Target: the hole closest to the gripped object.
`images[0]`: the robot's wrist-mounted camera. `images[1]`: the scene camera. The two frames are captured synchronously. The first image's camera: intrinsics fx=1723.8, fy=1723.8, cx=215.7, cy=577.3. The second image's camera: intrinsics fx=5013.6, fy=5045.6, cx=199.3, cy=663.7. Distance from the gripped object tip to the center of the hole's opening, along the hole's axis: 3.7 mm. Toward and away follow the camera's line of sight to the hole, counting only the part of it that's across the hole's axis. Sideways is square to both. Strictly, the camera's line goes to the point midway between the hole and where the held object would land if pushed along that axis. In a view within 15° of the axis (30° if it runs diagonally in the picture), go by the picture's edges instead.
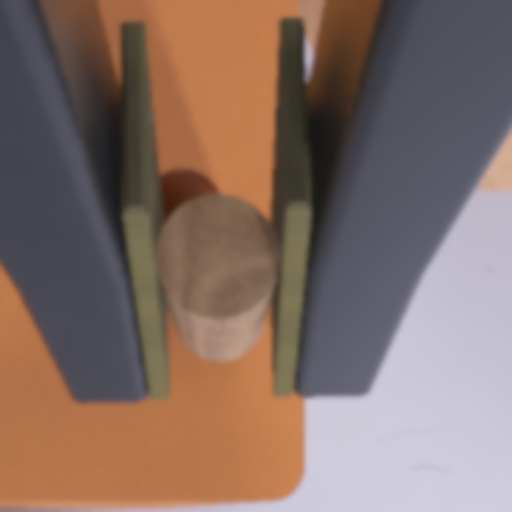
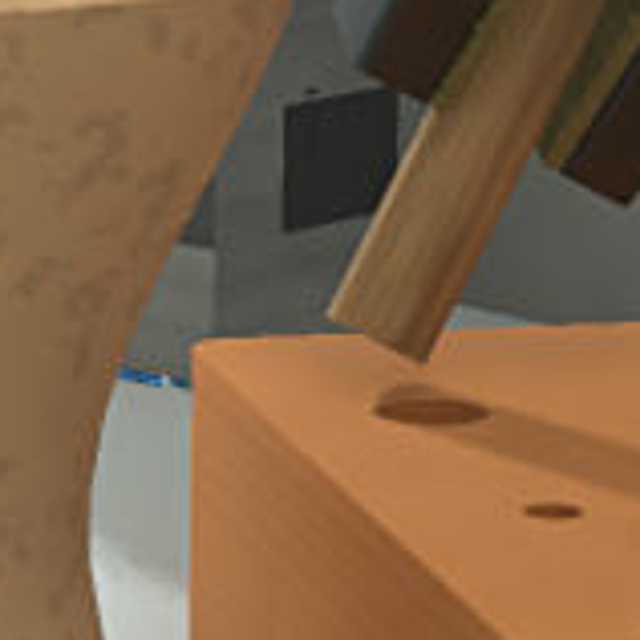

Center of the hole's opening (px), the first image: [186, 214]
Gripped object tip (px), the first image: [219, 316]
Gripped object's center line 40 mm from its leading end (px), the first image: [218, 270]
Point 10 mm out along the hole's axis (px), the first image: [230, 195]
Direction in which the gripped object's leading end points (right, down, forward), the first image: [0.00, -0.06, 1.00]
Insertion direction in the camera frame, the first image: [-0.46, -0.01, 0.89]
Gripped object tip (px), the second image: [375, 340]
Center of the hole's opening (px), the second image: [431, 412]
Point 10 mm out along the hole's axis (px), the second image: [434, 293]
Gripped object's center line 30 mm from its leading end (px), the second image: [536, 19]
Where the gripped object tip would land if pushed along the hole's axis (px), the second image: [374, 383]
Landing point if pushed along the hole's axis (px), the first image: [203, 320]
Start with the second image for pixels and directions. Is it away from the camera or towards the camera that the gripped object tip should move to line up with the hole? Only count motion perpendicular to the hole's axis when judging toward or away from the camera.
Towards
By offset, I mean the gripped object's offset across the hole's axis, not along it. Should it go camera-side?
Yes.
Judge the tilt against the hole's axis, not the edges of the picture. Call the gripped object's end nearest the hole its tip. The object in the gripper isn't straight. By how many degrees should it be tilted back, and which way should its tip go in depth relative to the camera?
11°, tip away from the camera
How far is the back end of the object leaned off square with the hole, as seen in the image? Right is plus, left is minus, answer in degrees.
25°
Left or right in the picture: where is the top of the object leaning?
Right
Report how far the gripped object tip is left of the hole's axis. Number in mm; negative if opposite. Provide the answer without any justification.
5
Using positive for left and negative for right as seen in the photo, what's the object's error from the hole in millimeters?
+5 mm
